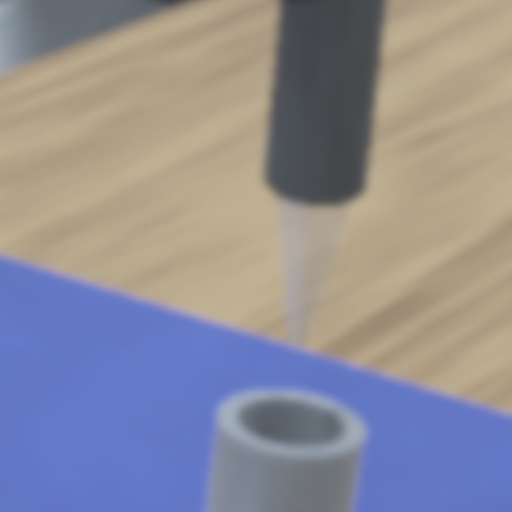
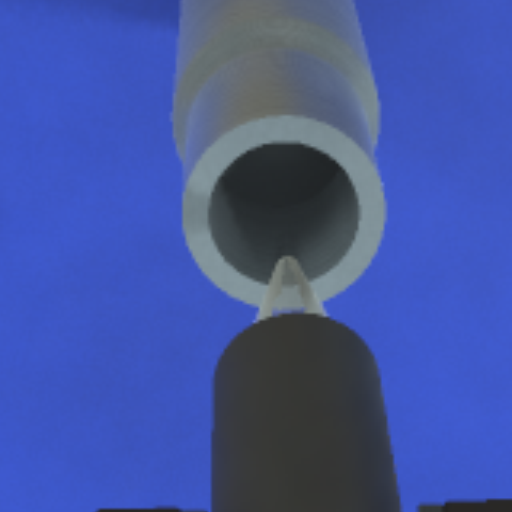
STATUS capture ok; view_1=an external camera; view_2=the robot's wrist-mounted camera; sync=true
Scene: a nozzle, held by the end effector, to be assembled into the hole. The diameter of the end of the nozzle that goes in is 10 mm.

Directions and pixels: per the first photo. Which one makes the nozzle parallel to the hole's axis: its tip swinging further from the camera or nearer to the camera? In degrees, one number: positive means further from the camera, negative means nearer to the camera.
+2
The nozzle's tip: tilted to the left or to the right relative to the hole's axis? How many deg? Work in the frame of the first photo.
2 deg right
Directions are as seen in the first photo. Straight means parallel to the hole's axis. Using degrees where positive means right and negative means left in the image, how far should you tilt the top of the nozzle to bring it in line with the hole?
2°
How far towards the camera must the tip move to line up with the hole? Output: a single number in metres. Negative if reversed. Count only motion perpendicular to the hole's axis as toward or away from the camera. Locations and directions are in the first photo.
+0.0006
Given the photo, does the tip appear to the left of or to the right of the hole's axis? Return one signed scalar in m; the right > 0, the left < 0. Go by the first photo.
-0.0006
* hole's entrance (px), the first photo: [291, 422]
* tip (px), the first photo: [297, 347]
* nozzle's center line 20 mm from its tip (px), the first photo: [312, 204]
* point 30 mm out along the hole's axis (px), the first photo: [320, 213]
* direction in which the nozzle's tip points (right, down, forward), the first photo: [-0.07, 0.91, 0.41]
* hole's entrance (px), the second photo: [283, 215]
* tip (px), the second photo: [287, 266]
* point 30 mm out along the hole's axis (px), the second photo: [294, 348]
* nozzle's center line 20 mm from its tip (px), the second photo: [295, 371]
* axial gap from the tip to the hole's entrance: 0.0107 m
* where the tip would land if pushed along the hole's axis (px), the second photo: [283, 223]
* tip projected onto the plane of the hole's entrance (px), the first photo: [287, 420]
